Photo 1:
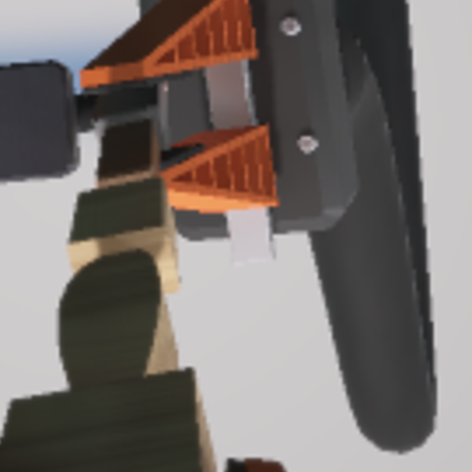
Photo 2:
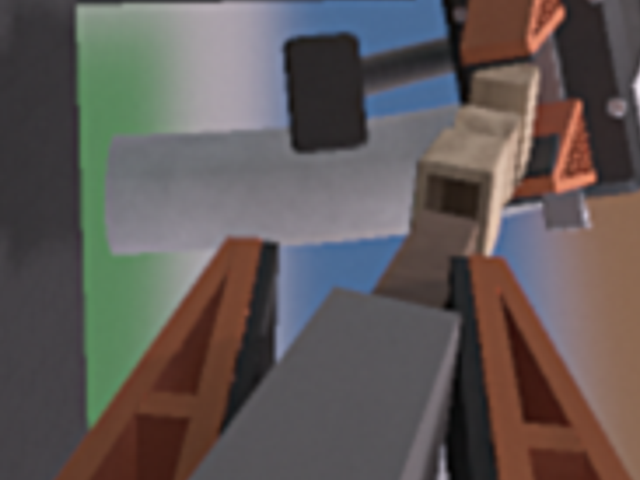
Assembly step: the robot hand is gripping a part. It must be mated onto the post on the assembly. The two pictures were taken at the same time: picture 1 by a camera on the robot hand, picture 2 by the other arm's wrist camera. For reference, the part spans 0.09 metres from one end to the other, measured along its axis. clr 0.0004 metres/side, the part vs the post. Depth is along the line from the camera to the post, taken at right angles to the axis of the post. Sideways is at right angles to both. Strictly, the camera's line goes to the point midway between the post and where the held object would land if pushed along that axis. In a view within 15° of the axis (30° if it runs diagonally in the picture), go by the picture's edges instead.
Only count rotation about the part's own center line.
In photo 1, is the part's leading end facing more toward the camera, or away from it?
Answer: away
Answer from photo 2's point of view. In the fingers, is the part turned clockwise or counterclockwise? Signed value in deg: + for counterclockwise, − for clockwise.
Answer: -18
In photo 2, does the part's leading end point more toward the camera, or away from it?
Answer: toward
